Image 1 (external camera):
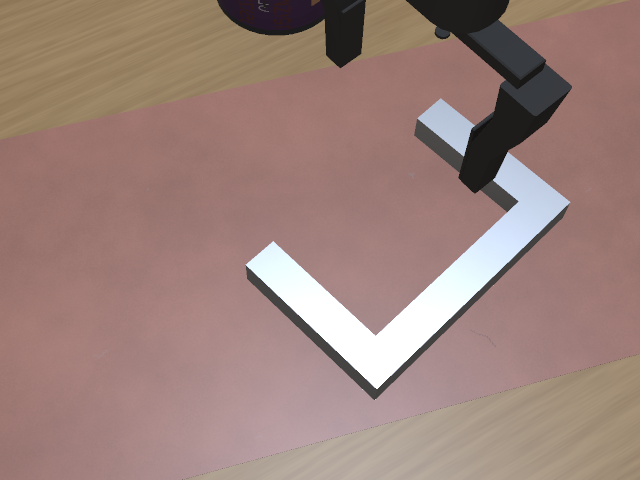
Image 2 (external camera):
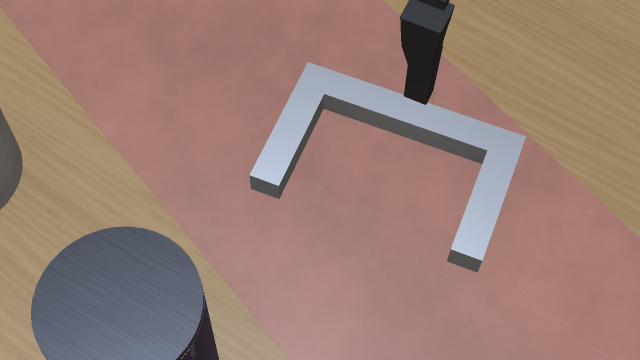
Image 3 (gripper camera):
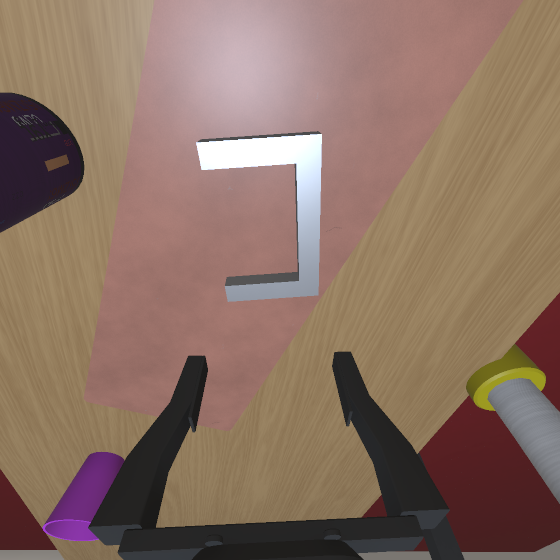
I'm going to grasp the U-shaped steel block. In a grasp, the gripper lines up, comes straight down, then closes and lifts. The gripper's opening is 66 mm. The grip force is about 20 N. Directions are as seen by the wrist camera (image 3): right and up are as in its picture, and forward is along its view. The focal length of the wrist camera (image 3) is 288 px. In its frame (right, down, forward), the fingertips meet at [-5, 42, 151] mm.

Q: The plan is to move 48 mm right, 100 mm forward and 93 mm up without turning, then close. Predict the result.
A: It's held firmly, and lifts cleanly.

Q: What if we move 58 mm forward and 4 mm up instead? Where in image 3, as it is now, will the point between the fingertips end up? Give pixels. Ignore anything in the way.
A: [273, 332]

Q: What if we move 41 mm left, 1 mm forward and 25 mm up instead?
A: [192, 313]

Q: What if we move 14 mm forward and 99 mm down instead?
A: [271, 527]

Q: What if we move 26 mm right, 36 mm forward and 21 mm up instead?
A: [312, 312]

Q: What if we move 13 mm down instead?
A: [270, 386]

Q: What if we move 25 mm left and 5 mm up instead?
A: [222, 351]

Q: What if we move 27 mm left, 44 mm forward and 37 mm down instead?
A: [232, 397]

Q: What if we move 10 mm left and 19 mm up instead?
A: [251, 324]
